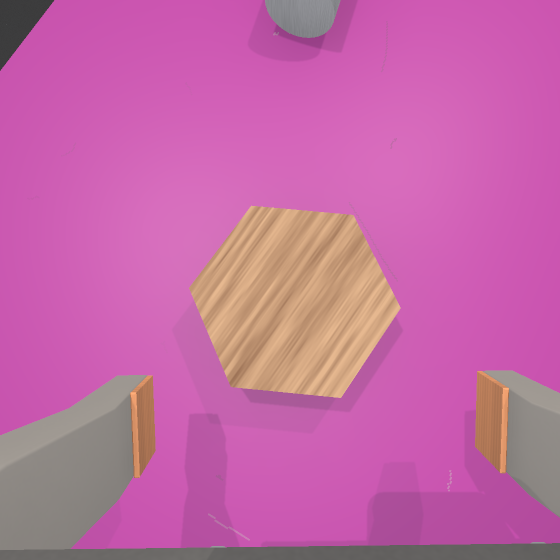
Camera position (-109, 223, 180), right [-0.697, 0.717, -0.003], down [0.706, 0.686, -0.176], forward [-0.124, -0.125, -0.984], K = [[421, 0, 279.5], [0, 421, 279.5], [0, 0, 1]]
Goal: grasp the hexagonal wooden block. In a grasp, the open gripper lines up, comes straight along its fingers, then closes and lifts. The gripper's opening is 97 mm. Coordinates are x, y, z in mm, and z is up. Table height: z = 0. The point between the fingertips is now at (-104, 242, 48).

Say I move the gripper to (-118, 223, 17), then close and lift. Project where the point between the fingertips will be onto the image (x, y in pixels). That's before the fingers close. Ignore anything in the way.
(298, 335)

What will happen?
It's held firmly, and lifts cleanly.

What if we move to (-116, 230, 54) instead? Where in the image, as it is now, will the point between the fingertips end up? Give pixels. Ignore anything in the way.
(314, 354)

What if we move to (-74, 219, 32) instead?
(200, 419)
